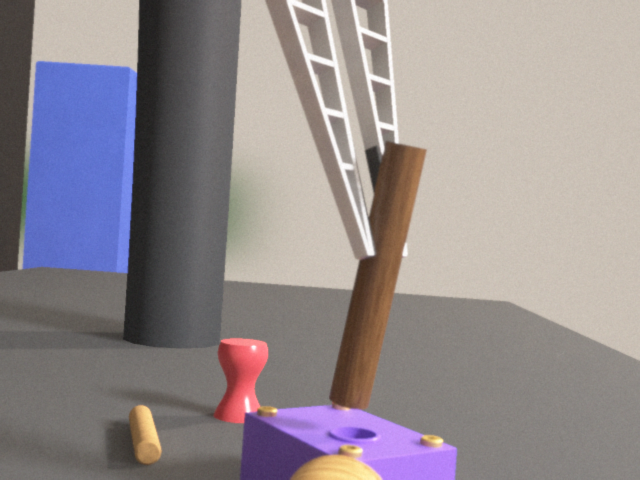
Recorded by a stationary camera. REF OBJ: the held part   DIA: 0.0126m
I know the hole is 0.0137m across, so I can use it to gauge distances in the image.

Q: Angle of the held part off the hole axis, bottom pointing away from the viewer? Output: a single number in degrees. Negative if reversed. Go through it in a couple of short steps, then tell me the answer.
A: If it were straight, the held part would be seen about 78° from end-on
It's seen about 71° from end-on
Its top leans 78 - 71 = 7° toward the viewer, so its bottom points away from the viewer
So: 7

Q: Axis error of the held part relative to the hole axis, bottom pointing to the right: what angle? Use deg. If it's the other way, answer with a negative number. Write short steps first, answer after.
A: Bottom at (348, 401)
50 mm back along its center line: (383, 247)
If it were straight, that would be at (360, 242)
The difference has a component of 23.3 px to the right
At about 3.25 px/mm, that's 23.3 / 3.25 = 7.2 mm
Its top leans asin(7.2 / 50) = 8° that way, so its bottom points to the left
So: -8

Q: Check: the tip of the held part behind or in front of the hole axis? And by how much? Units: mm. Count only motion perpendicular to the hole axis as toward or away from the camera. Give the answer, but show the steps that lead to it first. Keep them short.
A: Bottom at (348, 401), hole at (354, 432)
Gap along the axis ≈ 9.0 mm
Pushed straight in, it lands at (346, 430)
Its miss has a component of 2.0 px away from the viewer
Scale that way ≈ 0.83 px/mm
Offset = 2.0 / 0.83 = 2.4 mm
So: 2.4 mm behind
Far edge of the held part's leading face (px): (349, 395)
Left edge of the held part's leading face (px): (328, 397)
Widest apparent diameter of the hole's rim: 44 px
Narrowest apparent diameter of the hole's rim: 11 px
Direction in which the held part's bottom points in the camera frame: [-0.21, 0.97, 0.13]
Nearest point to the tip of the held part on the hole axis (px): (356, 404)
